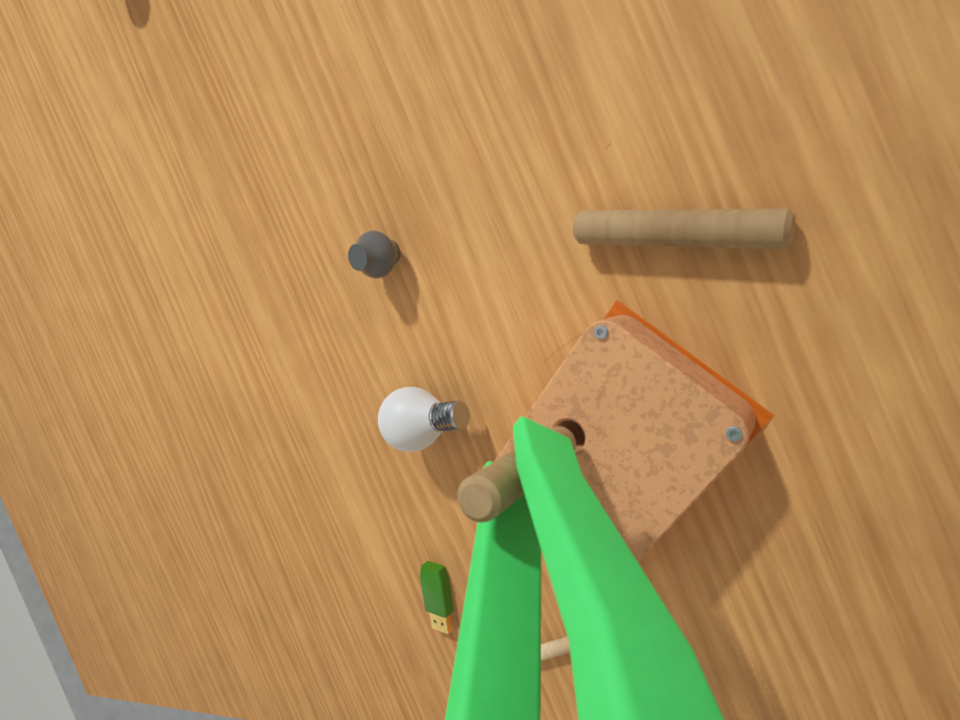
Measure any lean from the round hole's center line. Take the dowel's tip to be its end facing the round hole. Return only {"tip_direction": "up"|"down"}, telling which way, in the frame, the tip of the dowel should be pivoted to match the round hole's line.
{"tip_direction": "up"}
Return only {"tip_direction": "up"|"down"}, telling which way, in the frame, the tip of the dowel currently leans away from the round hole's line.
{"tip_direction": "down"}
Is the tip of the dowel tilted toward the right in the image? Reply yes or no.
no
